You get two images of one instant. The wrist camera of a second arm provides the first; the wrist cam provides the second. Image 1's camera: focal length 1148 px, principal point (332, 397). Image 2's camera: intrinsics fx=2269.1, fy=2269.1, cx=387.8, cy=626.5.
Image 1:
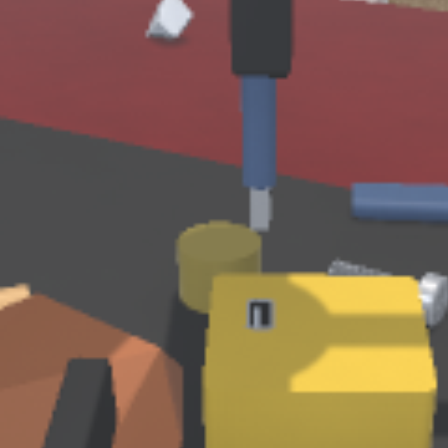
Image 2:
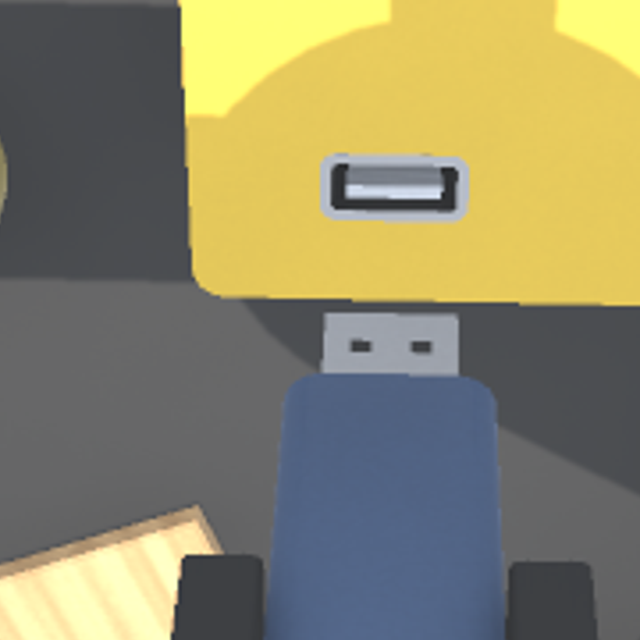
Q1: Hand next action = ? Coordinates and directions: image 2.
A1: It's lined up and straight, so push it straight in.
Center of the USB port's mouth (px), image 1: (260, 314)
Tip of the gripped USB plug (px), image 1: (260, 219)
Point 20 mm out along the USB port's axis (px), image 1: (260, 245)
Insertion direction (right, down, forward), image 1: [-0.03, 0.81, 0.58]
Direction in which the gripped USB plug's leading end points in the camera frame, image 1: [-0.03, 0.81, 0.58]
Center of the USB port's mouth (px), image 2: (394, 188)
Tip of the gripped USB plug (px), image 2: (391, 333)
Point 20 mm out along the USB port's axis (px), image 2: (392, 293)
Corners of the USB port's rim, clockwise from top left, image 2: (331, 163), (458, 166), (456, 212), (331, 209)
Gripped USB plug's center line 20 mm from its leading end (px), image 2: (388, 462)
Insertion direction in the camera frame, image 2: [0.01, -0.64, 0.77]
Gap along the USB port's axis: 27.0 mm
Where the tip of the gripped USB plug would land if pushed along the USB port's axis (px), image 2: (394, 187)
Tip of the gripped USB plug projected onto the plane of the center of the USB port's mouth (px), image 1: (261, 314)
